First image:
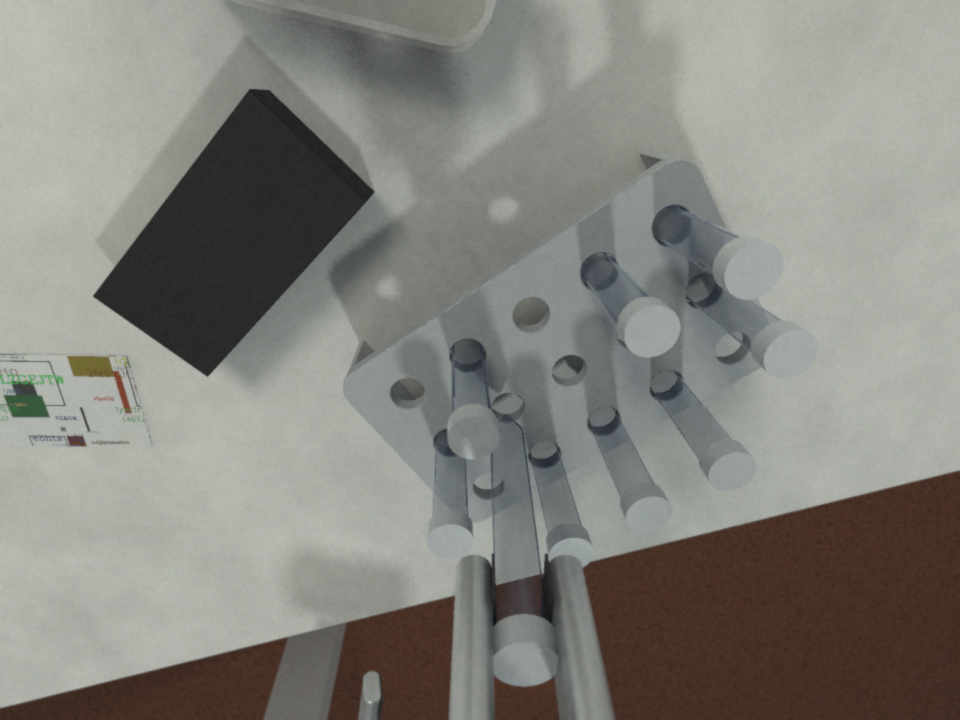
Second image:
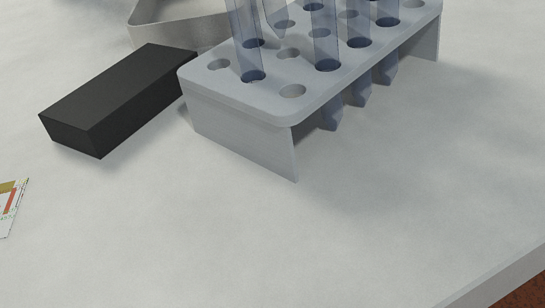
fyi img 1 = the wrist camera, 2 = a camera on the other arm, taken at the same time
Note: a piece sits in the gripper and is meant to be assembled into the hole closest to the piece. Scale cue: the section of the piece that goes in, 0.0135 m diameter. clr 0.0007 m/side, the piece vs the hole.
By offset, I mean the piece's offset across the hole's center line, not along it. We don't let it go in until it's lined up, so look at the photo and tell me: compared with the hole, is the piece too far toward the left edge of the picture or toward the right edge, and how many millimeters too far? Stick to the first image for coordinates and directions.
Toward the left edge, 2.0 mm
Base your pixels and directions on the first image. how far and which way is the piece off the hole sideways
2.0 mm left
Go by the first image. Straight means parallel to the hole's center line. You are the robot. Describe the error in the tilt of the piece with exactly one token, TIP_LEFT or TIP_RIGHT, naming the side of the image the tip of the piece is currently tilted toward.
TIP_RIGHT
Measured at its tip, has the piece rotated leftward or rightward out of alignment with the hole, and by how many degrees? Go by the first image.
Rightward, 3°
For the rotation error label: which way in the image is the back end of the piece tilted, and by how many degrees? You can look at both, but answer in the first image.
Left, 3°
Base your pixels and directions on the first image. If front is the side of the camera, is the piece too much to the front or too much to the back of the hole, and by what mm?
Too much to the front, 2.2 mm.
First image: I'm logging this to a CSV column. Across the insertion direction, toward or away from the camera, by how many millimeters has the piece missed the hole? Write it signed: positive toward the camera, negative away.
2.2
